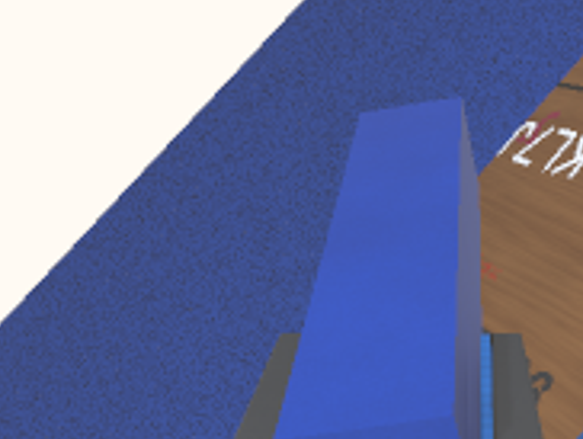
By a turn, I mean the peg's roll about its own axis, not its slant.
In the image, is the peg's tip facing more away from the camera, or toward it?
Away

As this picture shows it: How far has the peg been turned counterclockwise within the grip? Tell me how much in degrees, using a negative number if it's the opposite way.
+10

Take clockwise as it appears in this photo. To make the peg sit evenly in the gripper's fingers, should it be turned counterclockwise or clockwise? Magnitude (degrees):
10° clockwise

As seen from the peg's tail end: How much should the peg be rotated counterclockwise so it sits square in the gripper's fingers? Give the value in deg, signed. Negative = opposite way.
-10

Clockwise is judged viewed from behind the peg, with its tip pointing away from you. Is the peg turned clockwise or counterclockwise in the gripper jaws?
Counterclockwise
